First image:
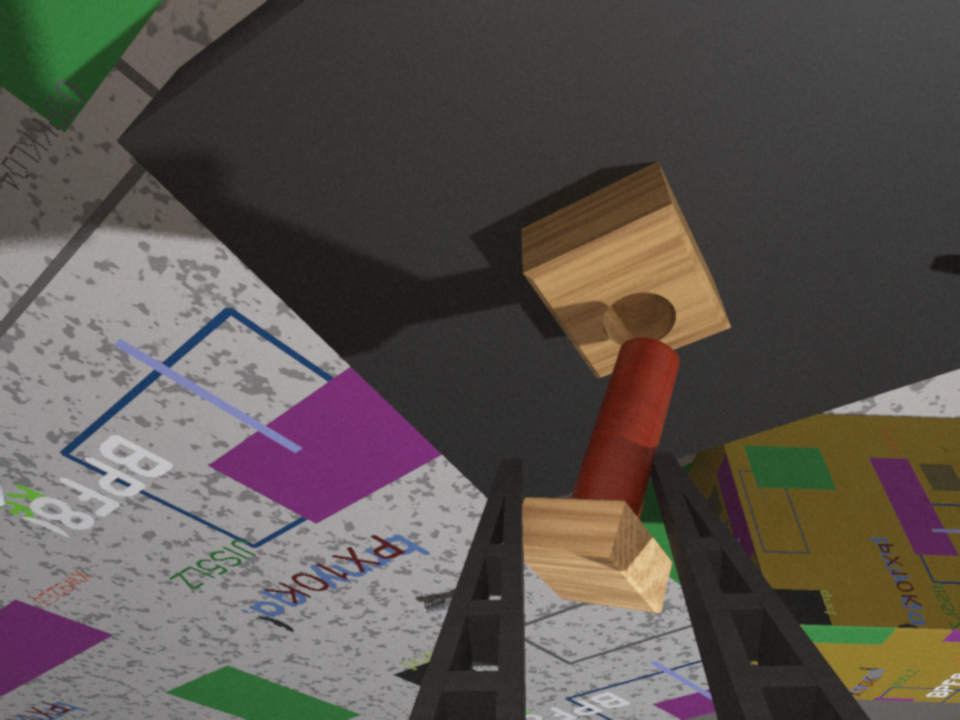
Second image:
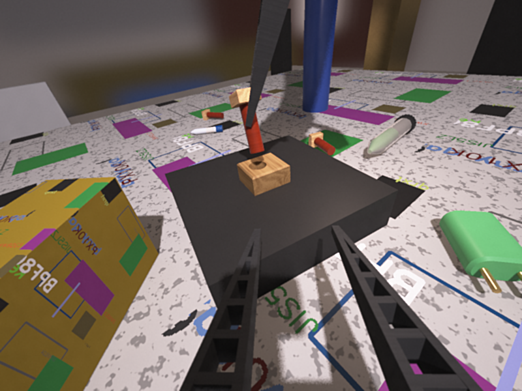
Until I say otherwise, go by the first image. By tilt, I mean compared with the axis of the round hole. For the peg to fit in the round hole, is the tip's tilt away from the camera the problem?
No
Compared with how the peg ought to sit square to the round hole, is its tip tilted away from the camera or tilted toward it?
Toward it
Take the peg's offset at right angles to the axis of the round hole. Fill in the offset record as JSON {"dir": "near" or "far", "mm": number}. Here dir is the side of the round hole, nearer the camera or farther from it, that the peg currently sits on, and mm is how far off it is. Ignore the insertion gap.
{"dir": "near", "mm": 1.1}
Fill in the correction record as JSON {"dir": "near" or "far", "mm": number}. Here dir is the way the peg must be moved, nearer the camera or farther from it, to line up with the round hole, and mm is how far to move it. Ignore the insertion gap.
{"dir": "far", "mm": 1.1}
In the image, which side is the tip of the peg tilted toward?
Right
